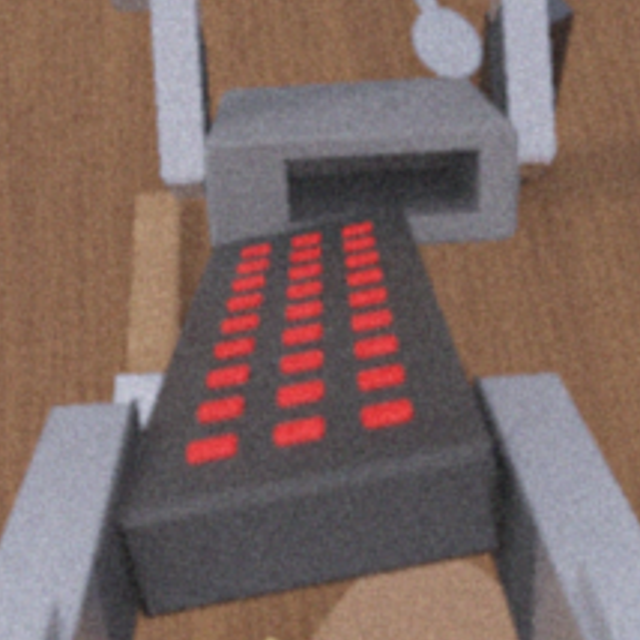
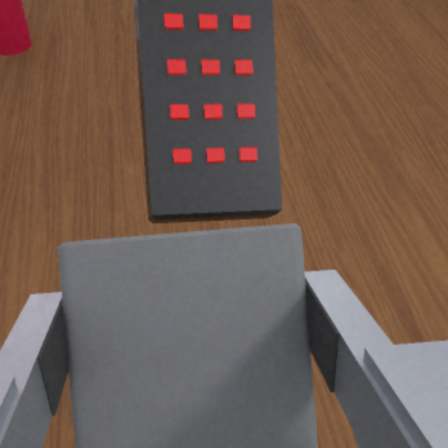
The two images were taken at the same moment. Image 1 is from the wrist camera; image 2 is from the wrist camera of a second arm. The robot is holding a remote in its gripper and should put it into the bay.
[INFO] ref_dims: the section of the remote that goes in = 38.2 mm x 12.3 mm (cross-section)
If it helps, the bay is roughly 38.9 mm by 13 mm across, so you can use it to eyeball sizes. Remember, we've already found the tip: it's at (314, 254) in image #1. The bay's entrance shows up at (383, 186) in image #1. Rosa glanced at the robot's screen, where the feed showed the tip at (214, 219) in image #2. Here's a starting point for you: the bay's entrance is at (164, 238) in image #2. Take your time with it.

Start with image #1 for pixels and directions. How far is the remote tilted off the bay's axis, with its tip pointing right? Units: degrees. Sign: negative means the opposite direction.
+1

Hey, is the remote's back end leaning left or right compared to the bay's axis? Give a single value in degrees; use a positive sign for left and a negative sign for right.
+1

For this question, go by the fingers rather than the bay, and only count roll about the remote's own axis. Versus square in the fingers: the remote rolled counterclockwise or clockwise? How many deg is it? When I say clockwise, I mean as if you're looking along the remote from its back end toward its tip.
9° counterclockwise

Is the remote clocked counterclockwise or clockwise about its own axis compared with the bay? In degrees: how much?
9° counterclockwise

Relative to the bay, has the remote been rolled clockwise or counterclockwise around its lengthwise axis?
Counterclockwise

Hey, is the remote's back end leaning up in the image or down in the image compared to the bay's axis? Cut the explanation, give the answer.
Up

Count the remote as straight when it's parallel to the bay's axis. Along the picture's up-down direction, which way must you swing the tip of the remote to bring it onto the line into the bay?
Upward

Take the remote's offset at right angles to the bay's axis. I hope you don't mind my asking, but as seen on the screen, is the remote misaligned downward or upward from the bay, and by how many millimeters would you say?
Downward, 12 mm

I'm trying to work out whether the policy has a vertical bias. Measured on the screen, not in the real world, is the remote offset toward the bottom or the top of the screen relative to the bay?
Bottom

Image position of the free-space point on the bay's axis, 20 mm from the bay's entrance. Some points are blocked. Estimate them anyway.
(391, 210)

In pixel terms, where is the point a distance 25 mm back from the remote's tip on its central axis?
(314, 285)

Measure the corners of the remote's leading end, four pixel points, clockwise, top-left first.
(221, 248), (397, 212), (405, 260), (233, 295)

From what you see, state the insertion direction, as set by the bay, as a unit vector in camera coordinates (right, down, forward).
[-0.05, -0.44, 0.89]

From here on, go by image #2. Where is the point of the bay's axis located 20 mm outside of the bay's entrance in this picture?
(158, 165)

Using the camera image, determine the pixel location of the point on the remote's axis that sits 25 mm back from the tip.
(209, 133)

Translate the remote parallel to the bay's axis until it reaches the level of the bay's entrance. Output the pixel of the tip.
(215, 239)

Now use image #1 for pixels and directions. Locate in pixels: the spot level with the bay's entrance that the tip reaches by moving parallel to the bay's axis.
(313, 246)

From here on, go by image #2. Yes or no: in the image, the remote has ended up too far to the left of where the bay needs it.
No

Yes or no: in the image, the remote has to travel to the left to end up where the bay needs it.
Yes
